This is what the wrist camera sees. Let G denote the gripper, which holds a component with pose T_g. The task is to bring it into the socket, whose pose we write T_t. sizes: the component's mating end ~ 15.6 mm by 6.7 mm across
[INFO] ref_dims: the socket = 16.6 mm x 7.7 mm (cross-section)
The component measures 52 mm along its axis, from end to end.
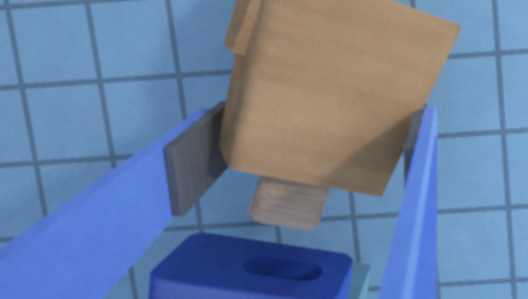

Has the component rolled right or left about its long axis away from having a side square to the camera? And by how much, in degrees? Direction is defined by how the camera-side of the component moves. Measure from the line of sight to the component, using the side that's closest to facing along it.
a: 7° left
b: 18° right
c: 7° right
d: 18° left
b
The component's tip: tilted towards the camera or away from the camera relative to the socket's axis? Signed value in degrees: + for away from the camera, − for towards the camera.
-7
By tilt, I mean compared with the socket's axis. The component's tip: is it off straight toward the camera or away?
Toward, by 7°.
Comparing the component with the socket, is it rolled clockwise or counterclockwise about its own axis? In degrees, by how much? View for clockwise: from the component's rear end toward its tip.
29° counterclockwise
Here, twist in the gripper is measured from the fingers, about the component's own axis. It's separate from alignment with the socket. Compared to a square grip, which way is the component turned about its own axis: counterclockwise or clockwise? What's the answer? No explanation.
counterclockwise
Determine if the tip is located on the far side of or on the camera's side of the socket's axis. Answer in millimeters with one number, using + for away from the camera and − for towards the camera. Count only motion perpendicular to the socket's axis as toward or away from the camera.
5.9
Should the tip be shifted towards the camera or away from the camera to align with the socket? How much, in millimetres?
5.9 mm towards
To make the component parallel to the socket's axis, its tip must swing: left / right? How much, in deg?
11° right
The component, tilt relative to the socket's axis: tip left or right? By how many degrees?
11° left
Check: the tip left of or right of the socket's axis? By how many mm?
1.0 mm left
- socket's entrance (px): [282, 268]
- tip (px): [283, 221]
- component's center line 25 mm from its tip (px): [319, 111]
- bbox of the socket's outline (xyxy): [242, 256, 322, 281]
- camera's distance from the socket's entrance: 14.1 cm
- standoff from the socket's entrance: 7.7 mm
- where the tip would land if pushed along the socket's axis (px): [279, 254]
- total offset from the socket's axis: 6.0 mm
